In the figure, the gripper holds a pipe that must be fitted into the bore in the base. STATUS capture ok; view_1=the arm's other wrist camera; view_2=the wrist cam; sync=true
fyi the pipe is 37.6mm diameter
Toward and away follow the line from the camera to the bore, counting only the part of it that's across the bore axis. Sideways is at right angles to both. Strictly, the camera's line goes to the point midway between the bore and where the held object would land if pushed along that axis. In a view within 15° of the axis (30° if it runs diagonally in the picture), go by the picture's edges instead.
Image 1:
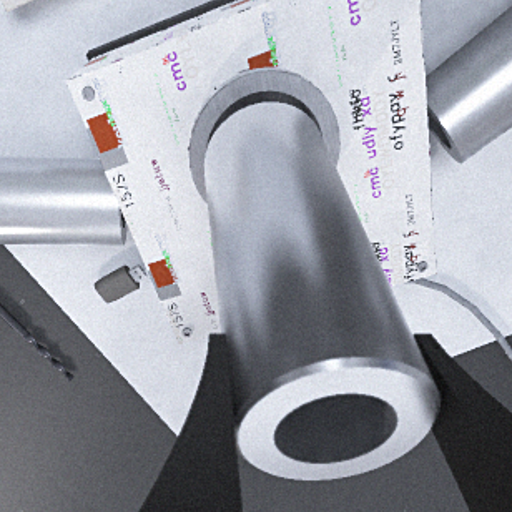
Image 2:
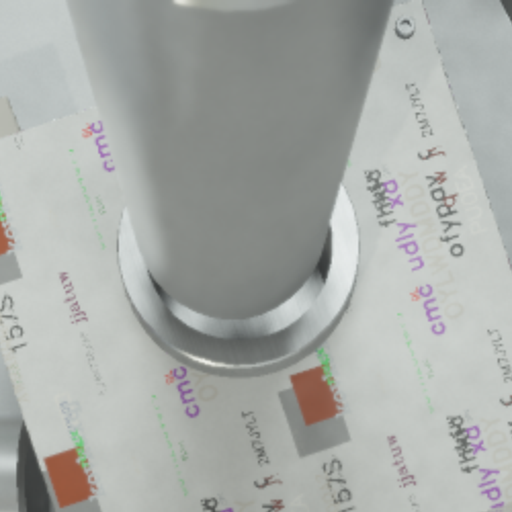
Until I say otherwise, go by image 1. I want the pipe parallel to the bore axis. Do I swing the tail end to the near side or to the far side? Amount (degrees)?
11° to the near side
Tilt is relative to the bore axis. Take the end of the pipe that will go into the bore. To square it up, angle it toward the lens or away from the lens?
Away from the lens
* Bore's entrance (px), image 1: (264, 156)
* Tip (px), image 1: (263, 164)
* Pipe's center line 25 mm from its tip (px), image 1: (275, 207)
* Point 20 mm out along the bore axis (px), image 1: (271, 174)
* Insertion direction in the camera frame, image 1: [0.00, -0.60, 0.80]
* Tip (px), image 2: (230, 215)
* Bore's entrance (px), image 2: (238, 245)
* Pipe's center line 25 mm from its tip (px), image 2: (230, 156)
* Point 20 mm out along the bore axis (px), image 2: (235, 184)
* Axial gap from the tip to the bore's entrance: 10.1 mm
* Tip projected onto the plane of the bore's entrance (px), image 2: (232, 244)
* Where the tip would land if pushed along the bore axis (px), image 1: (260, 155)
